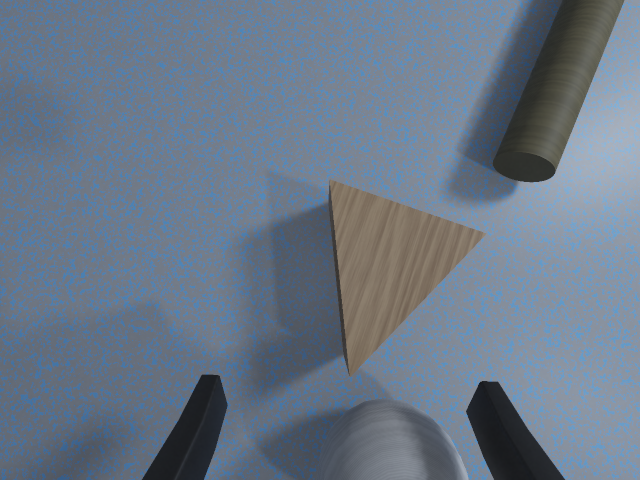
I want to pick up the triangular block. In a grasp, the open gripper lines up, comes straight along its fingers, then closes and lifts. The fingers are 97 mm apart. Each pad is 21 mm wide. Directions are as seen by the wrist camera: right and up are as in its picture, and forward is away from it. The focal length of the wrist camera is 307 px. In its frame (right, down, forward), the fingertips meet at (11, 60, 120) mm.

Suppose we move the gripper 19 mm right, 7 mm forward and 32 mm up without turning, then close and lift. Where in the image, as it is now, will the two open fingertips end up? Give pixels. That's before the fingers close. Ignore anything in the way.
(275, 306) and (509, 311)

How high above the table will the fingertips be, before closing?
47 mm

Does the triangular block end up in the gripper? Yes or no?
No
